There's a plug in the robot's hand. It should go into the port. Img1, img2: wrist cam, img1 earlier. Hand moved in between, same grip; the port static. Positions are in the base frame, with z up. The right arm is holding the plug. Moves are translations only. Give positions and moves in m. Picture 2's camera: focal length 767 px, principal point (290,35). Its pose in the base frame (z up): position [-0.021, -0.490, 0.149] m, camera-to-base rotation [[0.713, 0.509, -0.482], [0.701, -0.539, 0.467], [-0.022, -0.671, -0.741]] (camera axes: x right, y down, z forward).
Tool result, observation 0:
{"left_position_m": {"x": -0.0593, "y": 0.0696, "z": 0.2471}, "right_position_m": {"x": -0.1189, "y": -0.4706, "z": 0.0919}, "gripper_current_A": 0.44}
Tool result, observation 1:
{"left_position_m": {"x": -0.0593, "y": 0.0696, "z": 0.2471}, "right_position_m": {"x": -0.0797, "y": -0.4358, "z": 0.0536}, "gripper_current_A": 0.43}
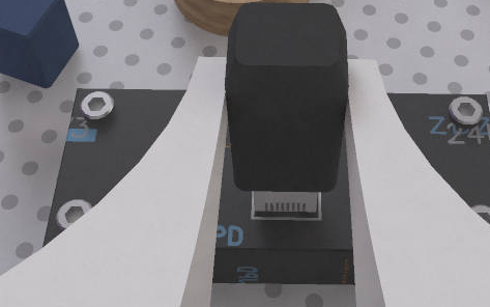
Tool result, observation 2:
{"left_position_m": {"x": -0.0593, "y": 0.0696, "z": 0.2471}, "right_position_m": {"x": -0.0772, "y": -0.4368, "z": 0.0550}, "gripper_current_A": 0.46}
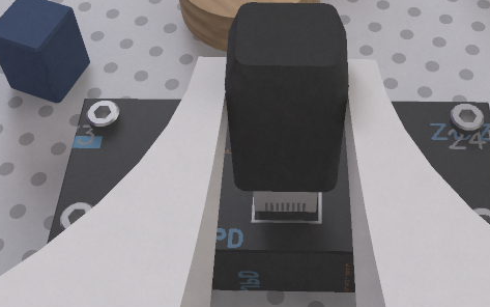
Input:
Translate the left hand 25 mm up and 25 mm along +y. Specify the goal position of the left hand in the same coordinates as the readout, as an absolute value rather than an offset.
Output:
{"x": -0.0593, "y": 0.0946, "z": 0.2721}
